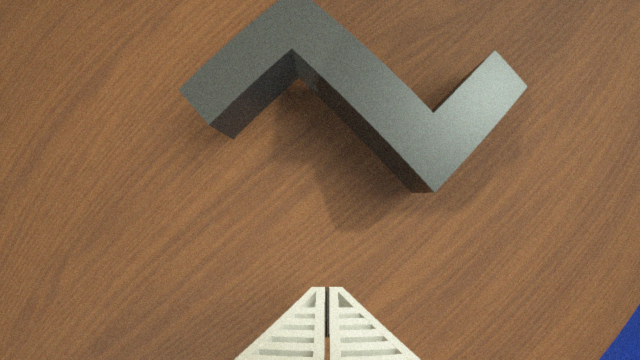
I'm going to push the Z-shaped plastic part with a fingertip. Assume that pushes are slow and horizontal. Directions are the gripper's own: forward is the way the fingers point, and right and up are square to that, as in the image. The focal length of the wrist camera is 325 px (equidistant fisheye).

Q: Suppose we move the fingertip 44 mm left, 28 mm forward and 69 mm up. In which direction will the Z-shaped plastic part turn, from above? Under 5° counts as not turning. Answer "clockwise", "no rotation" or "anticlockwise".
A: clockwise

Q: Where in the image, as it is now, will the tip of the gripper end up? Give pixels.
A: (200, 78)

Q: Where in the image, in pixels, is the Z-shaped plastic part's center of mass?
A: (358, 92)

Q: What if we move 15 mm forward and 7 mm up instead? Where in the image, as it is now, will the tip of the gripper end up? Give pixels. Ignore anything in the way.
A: (326, 252)
